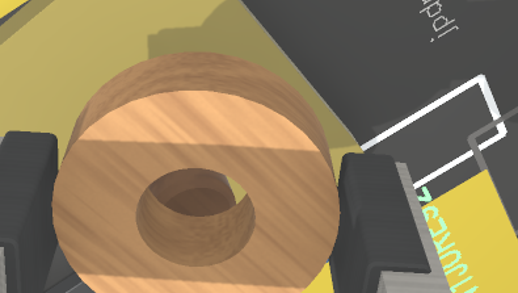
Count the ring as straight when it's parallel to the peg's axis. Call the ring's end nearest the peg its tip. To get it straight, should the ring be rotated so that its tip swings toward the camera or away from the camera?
Toward the camera

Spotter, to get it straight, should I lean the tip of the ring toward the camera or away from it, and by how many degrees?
Toward the camera, 10°

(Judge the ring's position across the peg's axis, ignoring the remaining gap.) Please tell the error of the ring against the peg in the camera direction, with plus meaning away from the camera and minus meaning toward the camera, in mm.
-20.0 mm

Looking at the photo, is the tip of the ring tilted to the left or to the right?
To the right.

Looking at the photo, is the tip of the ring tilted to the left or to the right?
To the right.
